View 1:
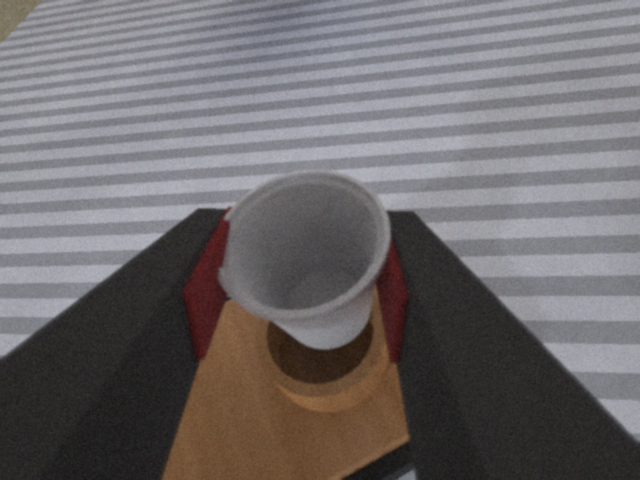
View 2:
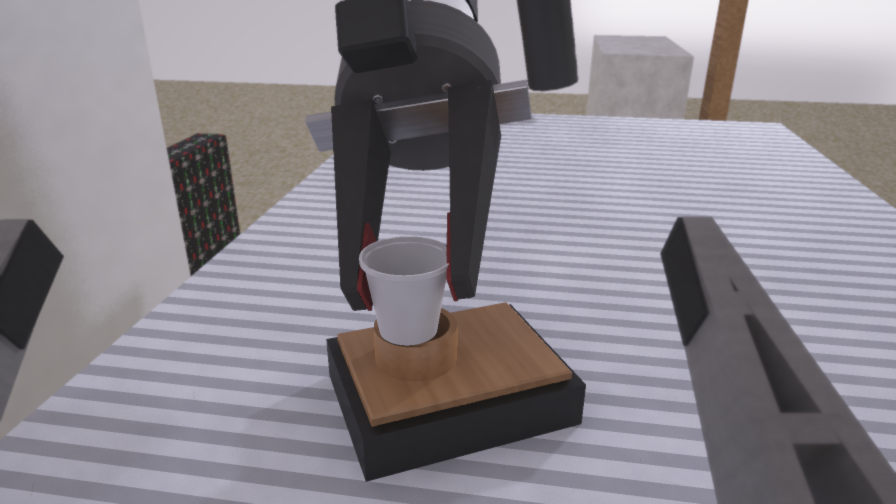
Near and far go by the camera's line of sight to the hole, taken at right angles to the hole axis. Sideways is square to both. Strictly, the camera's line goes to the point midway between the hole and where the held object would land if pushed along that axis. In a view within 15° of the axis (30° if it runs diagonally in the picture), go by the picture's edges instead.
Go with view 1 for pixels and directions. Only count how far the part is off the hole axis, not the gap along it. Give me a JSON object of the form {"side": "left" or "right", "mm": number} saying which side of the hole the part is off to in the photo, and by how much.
{"side": "right", "mm": 4.2}

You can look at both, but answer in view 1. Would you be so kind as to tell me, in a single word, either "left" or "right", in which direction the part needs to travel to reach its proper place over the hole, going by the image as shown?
left

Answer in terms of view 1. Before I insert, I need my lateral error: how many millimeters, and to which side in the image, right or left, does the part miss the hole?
4.2 mm, right

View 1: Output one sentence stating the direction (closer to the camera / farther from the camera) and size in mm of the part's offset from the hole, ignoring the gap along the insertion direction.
The part is 4.5 mm farther from the camera.

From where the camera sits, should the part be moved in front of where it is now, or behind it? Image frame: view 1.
in front

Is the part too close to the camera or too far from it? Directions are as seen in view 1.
Too far
